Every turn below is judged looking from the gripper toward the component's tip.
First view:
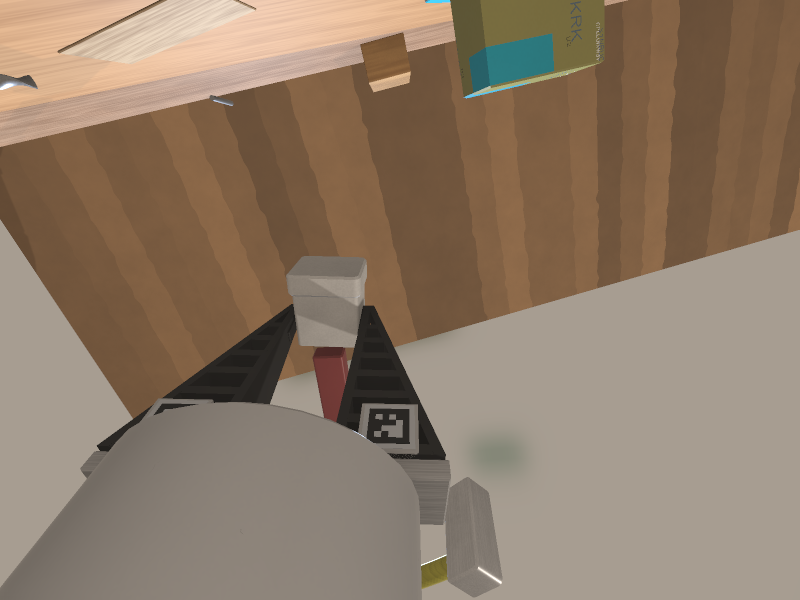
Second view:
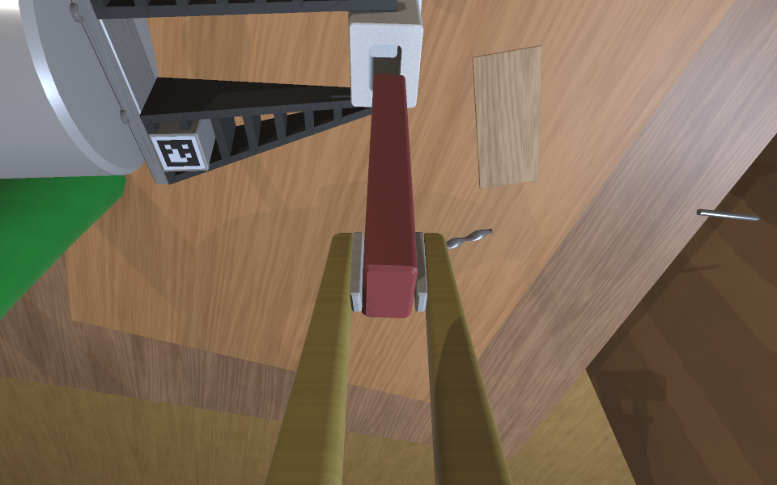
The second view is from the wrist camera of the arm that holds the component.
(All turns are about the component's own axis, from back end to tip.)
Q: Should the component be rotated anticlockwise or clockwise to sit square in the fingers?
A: Anticlockwise
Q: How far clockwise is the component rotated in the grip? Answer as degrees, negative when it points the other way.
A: 3
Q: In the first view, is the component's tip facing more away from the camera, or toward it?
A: Toward
